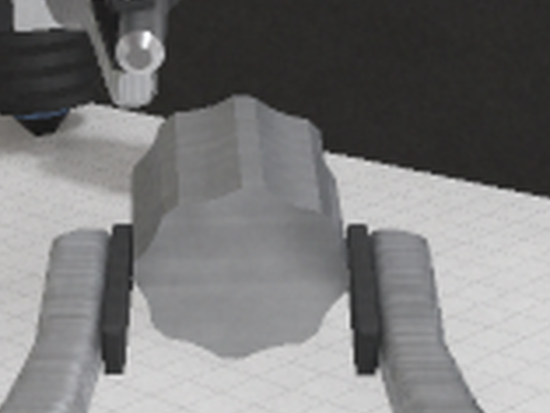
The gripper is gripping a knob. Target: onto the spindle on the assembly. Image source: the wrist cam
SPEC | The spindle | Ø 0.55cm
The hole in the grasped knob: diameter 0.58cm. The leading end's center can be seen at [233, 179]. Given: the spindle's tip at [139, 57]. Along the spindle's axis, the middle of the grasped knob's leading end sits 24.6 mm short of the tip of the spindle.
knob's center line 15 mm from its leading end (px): [241, 273]
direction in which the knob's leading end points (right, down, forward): [-0.02, -0.55, 0.83]
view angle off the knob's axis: 36°
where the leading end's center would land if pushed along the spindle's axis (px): [234, 68]
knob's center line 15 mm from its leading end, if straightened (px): [233, 262]
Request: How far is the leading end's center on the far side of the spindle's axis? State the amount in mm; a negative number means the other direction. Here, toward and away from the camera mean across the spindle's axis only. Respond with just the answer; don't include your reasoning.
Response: 1
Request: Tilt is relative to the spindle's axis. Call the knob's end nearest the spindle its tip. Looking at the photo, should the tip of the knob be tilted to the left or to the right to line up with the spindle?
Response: To the right.
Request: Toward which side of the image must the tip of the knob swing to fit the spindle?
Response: Right
